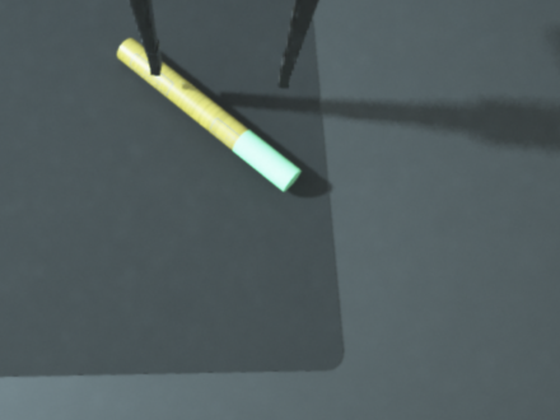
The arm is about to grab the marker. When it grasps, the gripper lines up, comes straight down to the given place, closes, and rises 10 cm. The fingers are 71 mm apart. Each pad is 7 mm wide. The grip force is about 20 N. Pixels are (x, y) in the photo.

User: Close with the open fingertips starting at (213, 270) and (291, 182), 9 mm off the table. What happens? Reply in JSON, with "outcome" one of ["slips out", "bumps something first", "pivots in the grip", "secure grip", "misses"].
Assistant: {"outcome": "bumps something first"}
